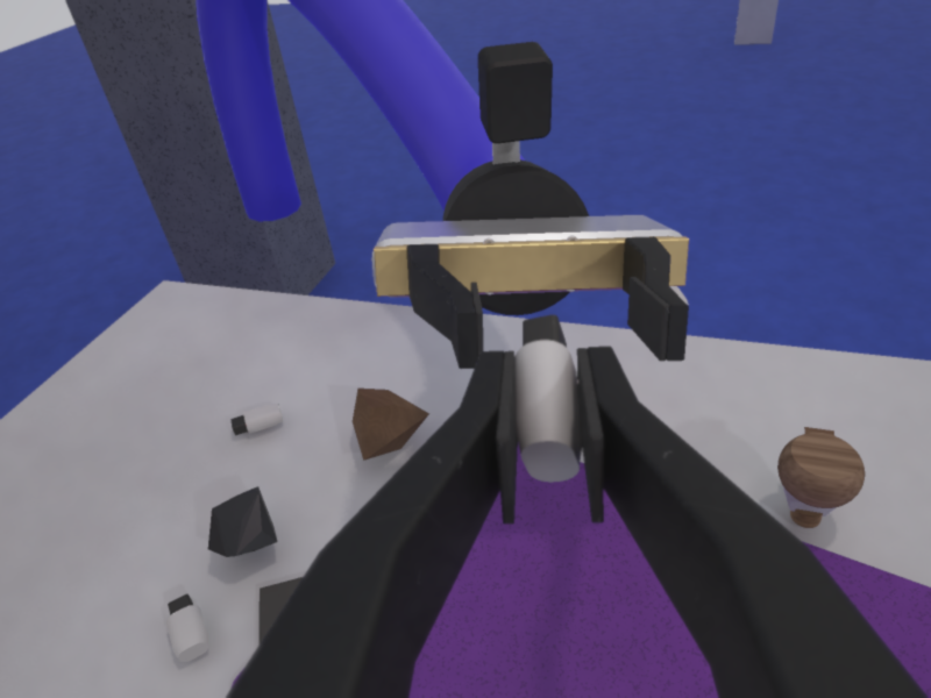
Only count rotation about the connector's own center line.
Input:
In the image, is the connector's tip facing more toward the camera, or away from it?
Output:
Away

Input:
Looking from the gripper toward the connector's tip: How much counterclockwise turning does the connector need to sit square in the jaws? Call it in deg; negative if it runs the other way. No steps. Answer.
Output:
-12
